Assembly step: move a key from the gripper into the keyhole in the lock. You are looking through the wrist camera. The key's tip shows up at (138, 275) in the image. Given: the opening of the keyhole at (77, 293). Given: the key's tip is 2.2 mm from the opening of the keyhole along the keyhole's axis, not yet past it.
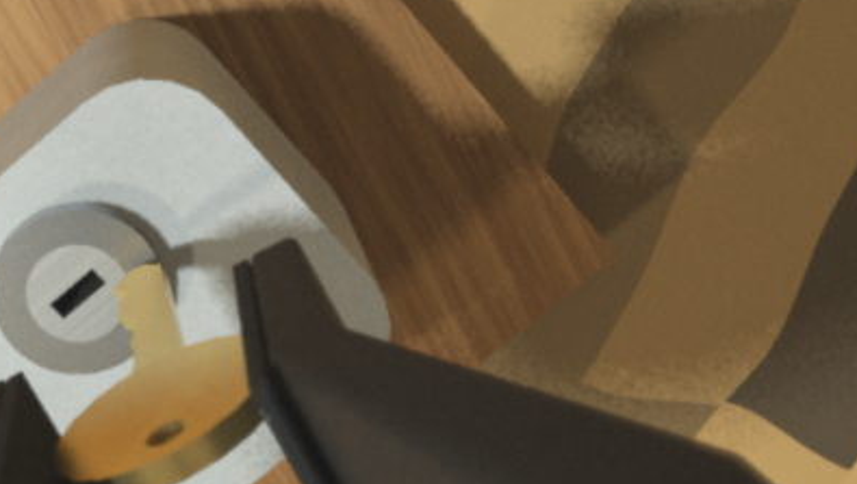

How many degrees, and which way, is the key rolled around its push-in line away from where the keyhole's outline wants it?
13° clockwise.
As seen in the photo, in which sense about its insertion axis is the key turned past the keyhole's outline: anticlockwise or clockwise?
clockwise
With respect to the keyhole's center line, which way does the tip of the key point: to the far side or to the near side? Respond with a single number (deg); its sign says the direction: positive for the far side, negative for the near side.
2
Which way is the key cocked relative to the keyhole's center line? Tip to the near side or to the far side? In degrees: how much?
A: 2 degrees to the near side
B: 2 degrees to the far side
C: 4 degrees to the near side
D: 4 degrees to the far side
B
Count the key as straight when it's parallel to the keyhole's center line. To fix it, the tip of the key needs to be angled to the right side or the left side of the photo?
It needs to be angled to the right side.
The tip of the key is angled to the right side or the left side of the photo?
It is angled to the left side.
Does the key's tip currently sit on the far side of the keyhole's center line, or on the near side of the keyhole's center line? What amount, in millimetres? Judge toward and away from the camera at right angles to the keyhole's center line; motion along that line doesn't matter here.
near side, 3 mm
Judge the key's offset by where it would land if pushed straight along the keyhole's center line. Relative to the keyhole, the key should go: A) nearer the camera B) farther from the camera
B
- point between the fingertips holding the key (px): (166, 389)
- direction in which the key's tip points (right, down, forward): [-0.06, -0.26, 0.96]
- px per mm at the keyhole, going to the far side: 8.0
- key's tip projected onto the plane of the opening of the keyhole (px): (138, 269)
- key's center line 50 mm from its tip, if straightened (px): (145, 464)
